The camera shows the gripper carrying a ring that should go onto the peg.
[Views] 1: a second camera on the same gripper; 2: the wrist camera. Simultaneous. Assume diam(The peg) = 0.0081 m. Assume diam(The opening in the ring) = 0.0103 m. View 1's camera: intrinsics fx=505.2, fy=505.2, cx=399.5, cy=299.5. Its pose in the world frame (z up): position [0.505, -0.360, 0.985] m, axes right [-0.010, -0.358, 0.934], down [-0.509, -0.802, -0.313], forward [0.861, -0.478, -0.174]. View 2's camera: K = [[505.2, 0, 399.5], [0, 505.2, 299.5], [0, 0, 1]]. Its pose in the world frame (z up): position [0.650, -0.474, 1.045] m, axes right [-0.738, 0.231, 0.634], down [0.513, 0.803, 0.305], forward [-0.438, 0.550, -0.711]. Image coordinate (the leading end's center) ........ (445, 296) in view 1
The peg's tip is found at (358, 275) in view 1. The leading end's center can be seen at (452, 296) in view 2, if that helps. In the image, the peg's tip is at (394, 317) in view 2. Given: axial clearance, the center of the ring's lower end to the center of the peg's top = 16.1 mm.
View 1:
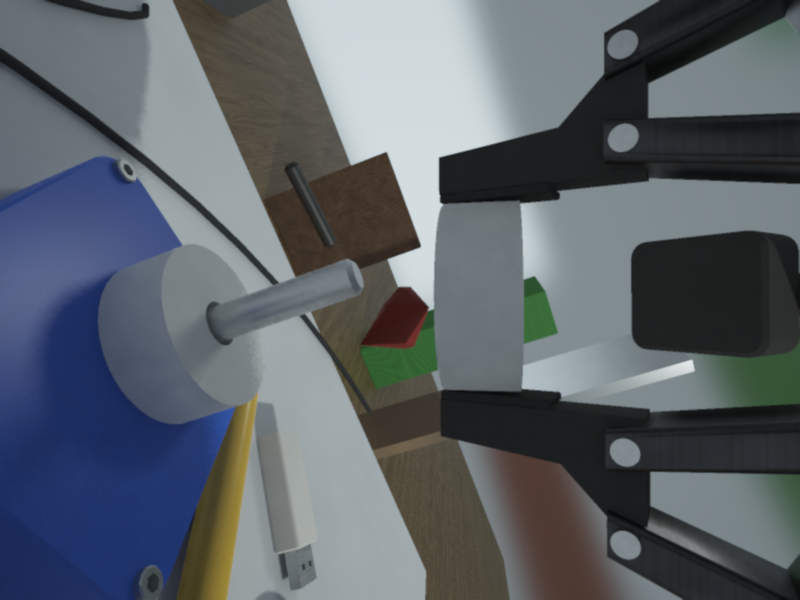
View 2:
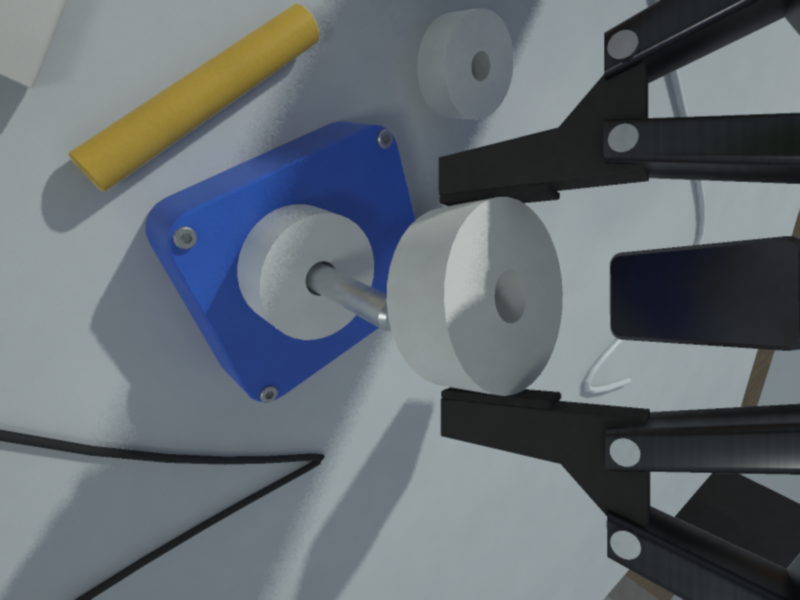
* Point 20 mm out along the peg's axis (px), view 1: (447, 243)
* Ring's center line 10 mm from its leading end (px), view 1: (494, 296)
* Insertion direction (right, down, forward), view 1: [-0.93, 0.31, 0.17]
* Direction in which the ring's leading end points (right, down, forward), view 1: [-0.98, 0.01, 0.19]
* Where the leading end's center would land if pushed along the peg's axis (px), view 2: (404, 276)
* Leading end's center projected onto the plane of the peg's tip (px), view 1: (372, 320)
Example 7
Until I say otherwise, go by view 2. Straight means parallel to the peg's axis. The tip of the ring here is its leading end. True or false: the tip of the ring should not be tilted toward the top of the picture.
False
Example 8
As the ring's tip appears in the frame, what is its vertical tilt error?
Tip tilted down
